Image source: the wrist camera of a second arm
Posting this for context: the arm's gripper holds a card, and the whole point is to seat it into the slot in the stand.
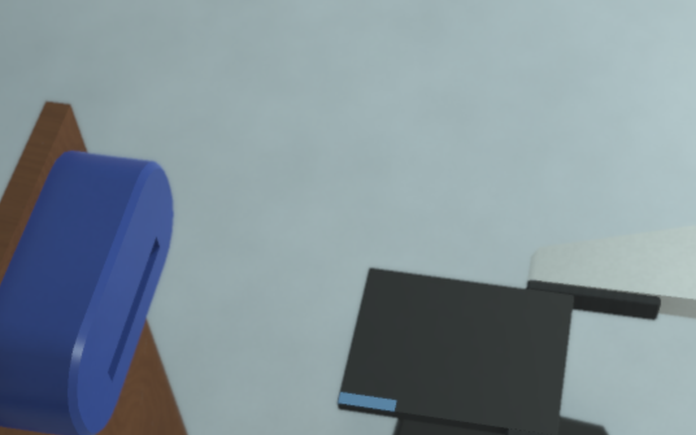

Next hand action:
It's lined up and straight, so guide it straight in.
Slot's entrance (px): [134, 306]
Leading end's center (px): [353, 336]
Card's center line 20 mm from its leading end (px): [485, 354]
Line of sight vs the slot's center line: 72°
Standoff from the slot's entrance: 0.0342 m
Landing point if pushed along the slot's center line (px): [135, 306]
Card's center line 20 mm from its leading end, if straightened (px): [485, 354]
